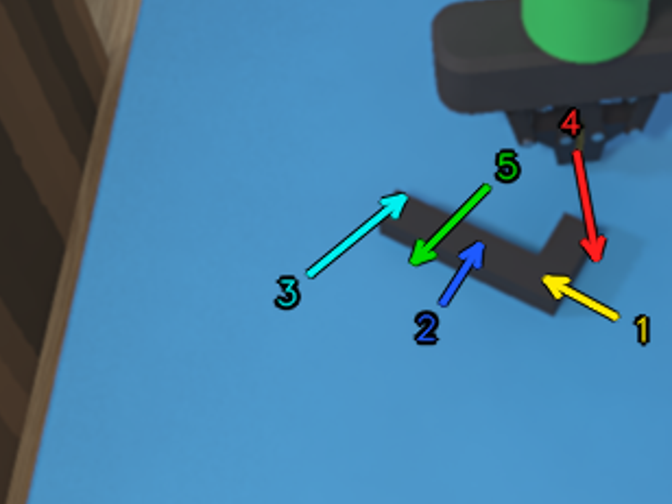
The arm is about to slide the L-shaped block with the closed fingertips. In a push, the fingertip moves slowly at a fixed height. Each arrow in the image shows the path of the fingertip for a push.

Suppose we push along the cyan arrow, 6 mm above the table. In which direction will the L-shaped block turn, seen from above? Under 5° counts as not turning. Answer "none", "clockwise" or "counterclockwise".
clockwise

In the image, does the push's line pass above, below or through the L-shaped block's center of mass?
Above it

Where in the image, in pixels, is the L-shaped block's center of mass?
[494, 251]

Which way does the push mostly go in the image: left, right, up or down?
right

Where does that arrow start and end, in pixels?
From [310, 273] to [402, 197]
